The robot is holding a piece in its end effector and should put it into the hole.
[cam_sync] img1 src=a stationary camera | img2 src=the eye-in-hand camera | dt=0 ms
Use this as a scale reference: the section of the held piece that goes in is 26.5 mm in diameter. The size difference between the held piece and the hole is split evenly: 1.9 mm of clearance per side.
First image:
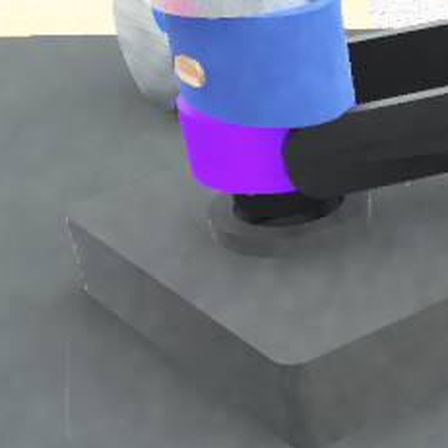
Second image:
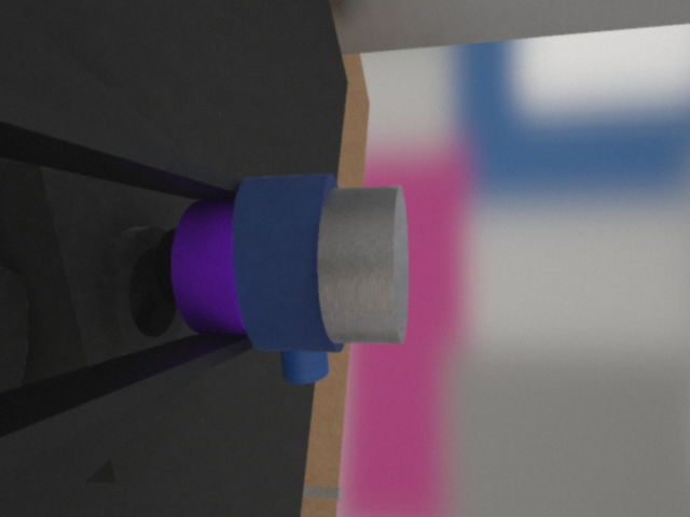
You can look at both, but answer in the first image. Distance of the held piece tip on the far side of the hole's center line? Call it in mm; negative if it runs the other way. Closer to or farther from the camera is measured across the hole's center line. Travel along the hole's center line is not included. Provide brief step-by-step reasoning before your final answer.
The first image: tip at x=284, y=196, hole at x=288, y=201
The second image: tip at x=175, y=266, hole at x=156, y=292
Let g be the gap along the axis, d the offset away from the first image's camera, and s the offset to the right in the first image
s ≈ -1.0 mm
In the first image it looks 1.5 mm out along the axis: 0.91 g + 0.41 d = 1.5
In the second image it looks -8.5 mm across the axis (down is positive): 0.99 d - 0.12 s = -8.5
Solving: g = 5.6 mm, d = -8.7 mm
So: -8.7

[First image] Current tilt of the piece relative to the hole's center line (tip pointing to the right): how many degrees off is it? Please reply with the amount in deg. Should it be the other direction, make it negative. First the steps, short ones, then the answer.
Tip at x=284, y=196
50 mm back along its center line: x=250, y=7
If it were straight, that would be at x=250, y=7
The difference has a component of 0.0 px to the left
At about 4.17 px/mm, that's 0.0 / 4.17 = 0.0 mm
Its rear end leans asin(0.0 / 50) = 0° that way
So: 0
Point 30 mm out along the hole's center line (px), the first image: x=269, y=95
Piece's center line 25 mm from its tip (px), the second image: x=245, y=266
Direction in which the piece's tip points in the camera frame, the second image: [-0.98, 0.01, 0.20]
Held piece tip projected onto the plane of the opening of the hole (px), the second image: x=159, y=267
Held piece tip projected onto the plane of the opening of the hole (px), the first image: x=287, y=215

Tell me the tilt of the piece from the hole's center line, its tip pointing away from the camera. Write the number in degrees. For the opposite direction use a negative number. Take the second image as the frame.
0
